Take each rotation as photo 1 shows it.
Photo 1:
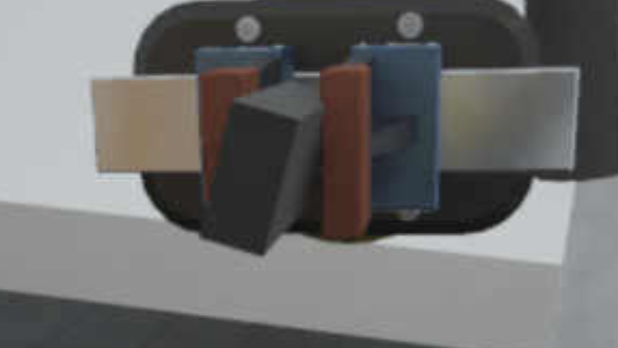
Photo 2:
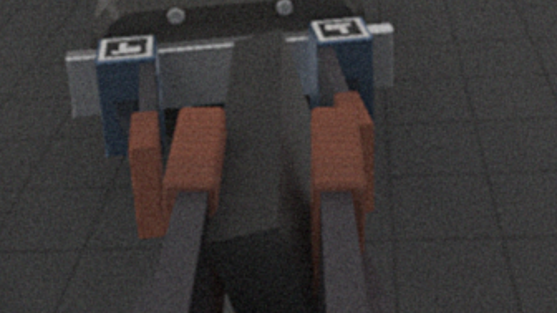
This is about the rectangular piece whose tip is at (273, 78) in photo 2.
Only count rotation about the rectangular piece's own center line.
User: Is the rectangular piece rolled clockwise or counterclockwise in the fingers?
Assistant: Clockwise

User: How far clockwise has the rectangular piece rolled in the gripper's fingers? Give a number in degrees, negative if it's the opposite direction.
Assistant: 16
